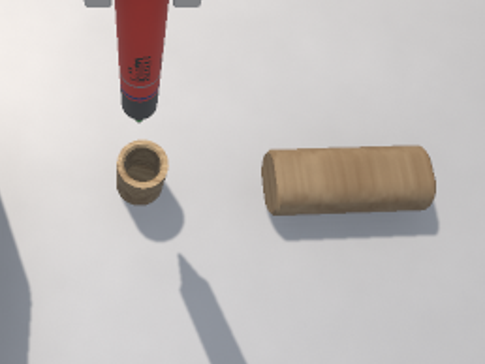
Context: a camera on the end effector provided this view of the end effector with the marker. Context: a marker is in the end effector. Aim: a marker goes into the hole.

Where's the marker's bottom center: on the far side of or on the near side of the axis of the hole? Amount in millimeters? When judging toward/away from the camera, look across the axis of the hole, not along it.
Far side, 3.7 mm
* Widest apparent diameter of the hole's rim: 37 px
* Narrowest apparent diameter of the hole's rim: 35 px
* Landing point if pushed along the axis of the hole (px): (135, 153)
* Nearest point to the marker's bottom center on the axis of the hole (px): (148, 132)
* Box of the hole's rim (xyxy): [124, 146, 161, 181]

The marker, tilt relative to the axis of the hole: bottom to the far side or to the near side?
Far side

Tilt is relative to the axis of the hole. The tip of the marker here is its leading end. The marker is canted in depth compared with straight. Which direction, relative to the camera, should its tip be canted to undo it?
Toward the camera
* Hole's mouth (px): (142, 163)
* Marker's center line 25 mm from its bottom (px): (139, 94)
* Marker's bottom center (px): (139, 121)

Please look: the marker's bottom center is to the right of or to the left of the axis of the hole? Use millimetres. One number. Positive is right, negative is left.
-3.7
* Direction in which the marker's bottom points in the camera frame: [0.00, 0.21, 0.98]
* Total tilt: 6°
